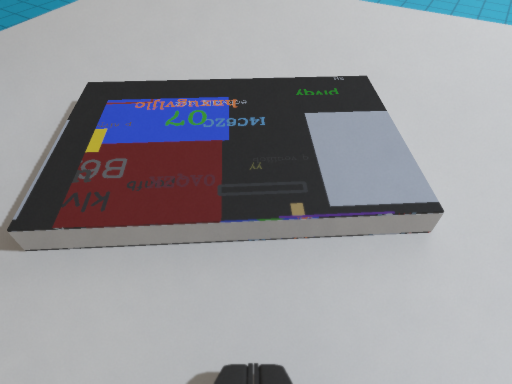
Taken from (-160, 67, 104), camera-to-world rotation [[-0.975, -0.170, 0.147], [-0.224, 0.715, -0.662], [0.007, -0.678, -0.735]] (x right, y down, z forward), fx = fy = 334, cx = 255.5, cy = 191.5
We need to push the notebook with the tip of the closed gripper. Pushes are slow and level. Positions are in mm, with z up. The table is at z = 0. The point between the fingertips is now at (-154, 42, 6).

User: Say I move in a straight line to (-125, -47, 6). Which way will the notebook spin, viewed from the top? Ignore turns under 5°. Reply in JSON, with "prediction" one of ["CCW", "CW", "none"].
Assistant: {"prediction": "none"}

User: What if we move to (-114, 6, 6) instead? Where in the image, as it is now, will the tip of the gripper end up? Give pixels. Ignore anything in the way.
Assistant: (166, 234)

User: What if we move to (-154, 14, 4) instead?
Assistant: (272, 281)

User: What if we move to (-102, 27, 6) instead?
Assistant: (105, 278)

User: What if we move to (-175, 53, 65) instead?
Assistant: (419, 372)

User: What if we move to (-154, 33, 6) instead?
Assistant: (260, 335)

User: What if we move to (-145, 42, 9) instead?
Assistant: (220, 358)

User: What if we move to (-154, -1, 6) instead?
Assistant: (281, 239)
